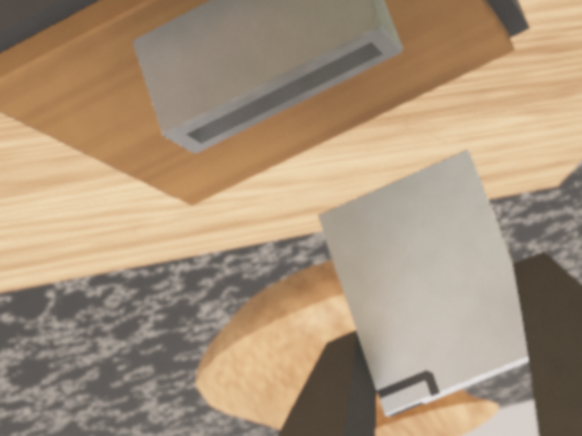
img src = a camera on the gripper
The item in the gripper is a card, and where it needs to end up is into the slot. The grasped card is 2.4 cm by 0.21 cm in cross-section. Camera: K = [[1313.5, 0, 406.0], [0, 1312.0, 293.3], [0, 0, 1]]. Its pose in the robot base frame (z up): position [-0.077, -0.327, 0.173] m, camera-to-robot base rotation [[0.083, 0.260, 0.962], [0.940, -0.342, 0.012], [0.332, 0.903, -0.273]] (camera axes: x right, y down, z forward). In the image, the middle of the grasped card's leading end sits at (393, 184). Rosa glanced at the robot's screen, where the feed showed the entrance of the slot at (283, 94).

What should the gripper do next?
Tilt the card's rear end 3° away from the camera, pivoting on its leading end. Twist it 4° counterclockwise, as seen from its rear end. Move the card 10 mm left and 32 mm toward the camera. Then push it straight in.

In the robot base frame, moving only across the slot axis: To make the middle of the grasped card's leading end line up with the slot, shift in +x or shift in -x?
-x

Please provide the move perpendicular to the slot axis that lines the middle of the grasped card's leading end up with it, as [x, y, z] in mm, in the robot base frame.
[-31.6, -9.8, 0.0]

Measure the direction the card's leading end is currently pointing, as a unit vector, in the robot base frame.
[0.05, 0.01, -1.00]

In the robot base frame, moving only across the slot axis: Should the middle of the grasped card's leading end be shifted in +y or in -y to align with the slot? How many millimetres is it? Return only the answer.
10 mm -y

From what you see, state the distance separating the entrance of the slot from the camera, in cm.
16.4 cm

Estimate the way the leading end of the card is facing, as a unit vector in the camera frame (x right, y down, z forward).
[-0.32, -0.89, 0.32]

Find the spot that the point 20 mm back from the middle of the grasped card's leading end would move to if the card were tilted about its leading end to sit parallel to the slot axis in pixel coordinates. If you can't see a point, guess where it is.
(439, 308)
